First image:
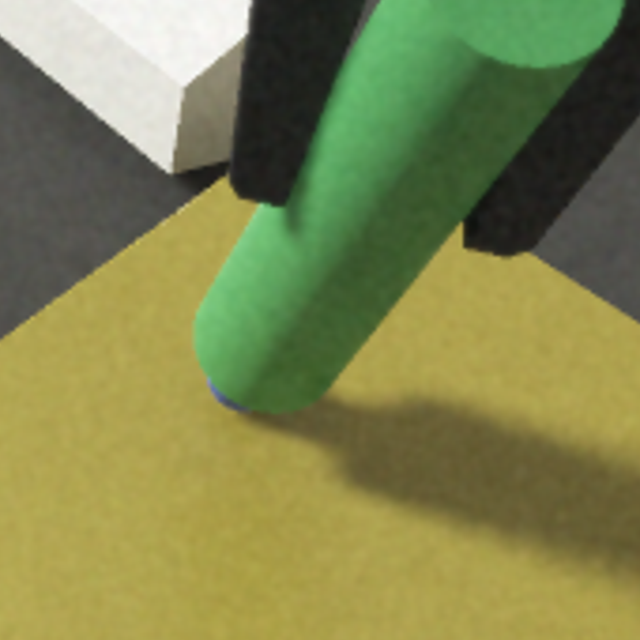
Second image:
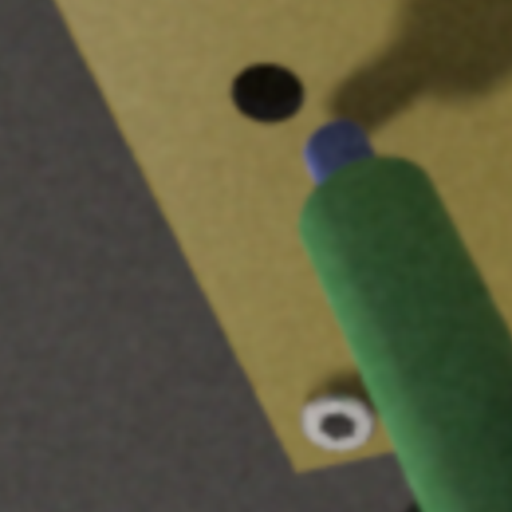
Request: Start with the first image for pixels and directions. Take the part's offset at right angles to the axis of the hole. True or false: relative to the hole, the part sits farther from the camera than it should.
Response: False

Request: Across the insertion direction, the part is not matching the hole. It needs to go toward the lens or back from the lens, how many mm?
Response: Back from the lens, 5.5 mm.

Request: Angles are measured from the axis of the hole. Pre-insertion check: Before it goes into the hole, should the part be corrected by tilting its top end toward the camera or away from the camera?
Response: Its top end should be tilted 18.7° away from the camera.

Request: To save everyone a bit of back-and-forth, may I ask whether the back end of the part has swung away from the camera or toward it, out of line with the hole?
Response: Toward

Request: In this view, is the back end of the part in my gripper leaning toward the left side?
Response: No

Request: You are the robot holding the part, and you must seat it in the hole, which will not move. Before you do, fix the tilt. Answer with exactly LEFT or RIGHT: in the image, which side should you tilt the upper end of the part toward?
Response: LEFT

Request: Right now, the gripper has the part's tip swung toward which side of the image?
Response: Left
